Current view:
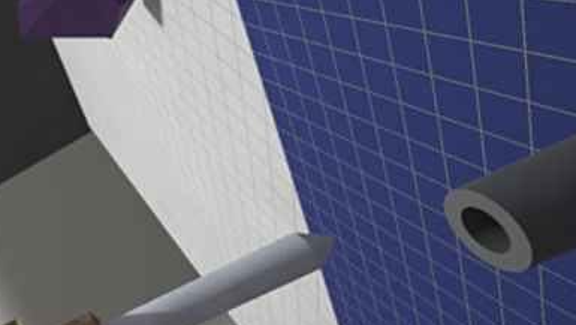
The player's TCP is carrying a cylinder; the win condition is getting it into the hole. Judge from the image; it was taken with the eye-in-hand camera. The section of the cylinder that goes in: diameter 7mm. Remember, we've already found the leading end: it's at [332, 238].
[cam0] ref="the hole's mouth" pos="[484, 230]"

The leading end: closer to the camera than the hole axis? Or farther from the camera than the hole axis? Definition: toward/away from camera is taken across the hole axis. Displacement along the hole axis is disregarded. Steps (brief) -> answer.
Leading end at [332, 238], hole at [484, 230]
Gap along the axis ≈ 12.2 mm
Pushed straight in, it lands at [416, 200]
Its miss has a component of 34.2 px farther from the camera
Scale that way ≈ 3.86 px/mm
Offset = 34.2 / 3.86 = 8.9 mm
Answer: Farther
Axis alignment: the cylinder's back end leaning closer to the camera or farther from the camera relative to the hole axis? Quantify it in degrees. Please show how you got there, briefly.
Leading end at [332, 238]
20 mm back along its center line: [209, 296]
If it were straight, that would be at [208, 294]
The difference has a component of 0.3 px farther from the camera
At about 0.86 px/mm, that's 0.3 / 0.86 = 0.3 mm
Its back end leans asin(0.3 / 20) = 1° that way, so its leading end points closer to the camera
Answer: 1° farther
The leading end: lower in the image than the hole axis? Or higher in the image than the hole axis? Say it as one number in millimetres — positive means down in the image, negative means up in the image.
-7.6
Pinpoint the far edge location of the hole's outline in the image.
[470, 235]
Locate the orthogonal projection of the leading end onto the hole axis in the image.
[386, 272]
